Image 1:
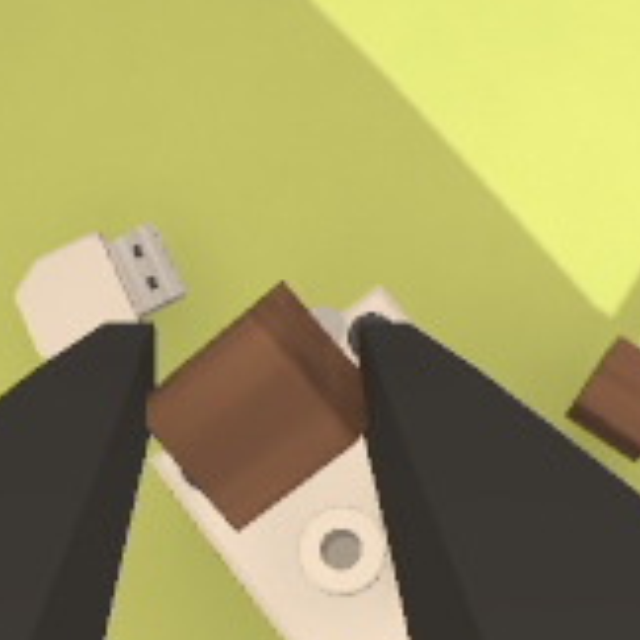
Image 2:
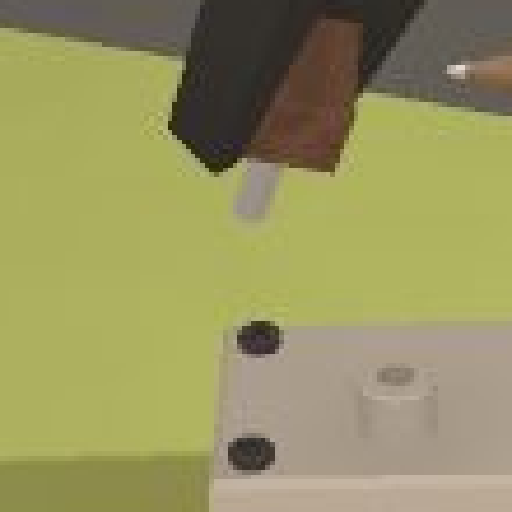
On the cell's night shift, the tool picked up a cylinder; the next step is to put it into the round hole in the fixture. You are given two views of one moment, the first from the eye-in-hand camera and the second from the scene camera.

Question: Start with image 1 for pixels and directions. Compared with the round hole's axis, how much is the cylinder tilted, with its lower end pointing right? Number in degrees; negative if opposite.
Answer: 10.0
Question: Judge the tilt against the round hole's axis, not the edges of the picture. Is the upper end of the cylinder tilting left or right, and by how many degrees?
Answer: Left, 10.0 degrees
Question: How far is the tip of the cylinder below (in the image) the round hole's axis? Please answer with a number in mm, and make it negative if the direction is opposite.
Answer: -23.4
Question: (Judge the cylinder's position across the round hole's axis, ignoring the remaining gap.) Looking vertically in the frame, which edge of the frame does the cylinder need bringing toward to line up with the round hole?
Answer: The bottom edge
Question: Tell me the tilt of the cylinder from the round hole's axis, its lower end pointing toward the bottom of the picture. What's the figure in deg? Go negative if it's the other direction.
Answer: -27.0
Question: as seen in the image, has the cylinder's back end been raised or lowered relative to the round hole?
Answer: it's been lowered.
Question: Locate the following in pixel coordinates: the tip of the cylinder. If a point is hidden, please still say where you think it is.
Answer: (324, 326)
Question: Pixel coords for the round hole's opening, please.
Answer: (341, 549)
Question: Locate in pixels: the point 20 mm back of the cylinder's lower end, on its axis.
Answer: (281, 378)
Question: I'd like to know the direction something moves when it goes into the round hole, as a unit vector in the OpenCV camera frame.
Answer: [0.09, 0.31, 0.95]
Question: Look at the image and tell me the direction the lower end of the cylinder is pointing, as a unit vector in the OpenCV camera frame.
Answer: [0.26, -0.17, 0.95]
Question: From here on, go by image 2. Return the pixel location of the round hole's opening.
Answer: (396, 375)
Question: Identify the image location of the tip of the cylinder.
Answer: (249, 210)
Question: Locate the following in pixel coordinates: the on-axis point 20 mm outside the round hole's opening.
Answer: (392, 249)
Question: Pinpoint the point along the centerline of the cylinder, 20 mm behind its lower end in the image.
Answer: (278, 126)
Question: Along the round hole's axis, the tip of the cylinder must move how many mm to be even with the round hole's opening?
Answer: 18.2 mm
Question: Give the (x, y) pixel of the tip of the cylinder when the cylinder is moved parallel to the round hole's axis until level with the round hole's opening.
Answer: (257, 322)
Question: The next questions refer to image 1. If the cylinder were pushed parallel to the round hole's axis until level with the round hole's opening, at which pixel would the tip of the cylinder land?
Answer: (331, 359)
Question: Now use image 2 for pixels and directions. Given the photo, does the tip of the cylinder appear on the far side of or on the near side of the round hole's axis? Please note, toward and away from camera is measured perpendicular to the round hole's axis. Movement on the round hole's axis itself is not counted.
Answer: Far side
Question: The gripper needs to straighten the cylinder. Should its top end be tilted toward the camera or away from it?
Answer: away
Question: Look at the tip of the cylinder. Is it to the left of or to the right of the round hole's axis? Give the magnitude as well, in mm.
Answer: Left, 18.5 mm
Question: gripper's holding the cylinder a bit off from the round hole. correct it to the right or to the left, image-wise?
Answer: to the right
